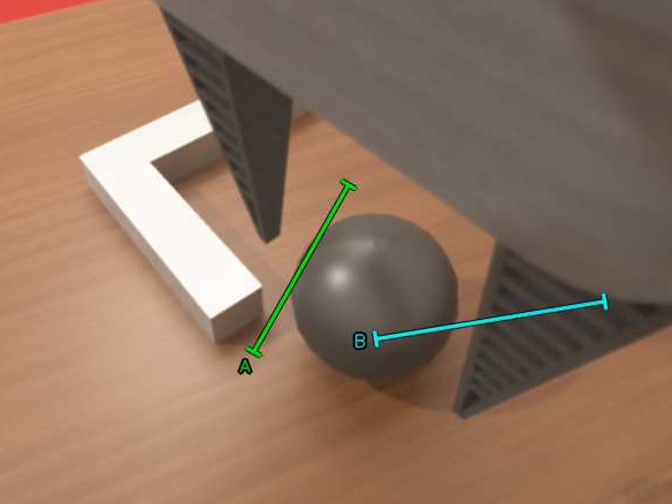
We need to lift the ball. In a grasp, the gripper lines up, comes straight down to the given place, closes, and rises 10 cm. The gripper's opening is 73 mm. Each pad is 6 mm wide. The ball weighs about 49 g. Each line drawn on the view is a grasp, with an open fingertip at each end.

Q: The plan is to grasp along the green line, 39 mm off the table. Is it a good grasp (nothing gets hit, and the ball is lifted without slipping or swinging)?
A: No.
